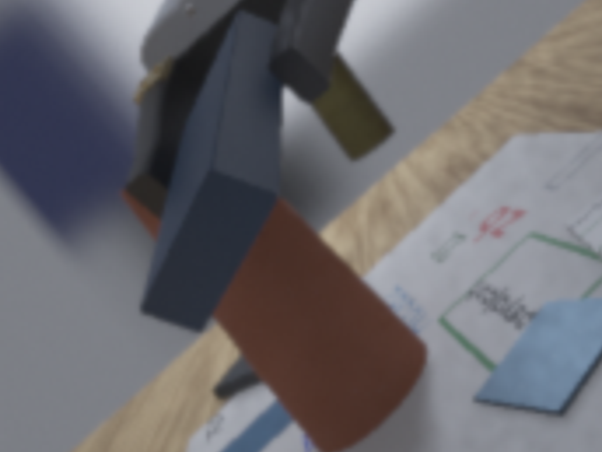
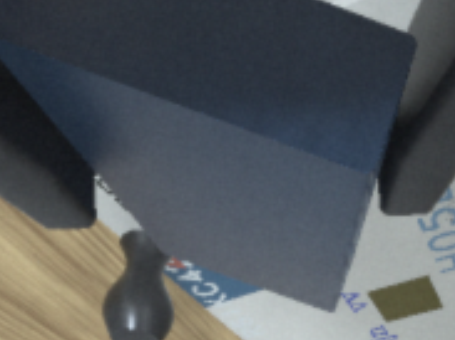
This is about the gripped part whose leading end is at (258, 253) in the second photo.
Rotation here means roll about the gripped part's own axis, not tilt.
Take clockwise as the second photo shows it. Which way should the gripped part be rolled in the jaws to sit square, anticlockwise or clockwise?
anticlockwise

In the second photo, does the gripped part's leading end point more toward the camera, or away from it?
away

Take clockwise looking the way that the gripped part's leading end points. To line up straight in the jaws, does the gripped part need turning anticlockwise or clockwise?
anticlockwise

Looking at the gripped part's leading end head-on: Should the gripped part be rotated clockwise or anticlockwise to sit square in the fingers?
clockwise

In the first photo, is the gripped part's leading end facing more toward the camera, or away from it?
toward

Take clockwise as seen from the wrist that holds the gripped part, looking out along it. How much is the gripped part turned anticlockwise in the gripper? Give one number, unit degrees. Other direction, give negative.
-22
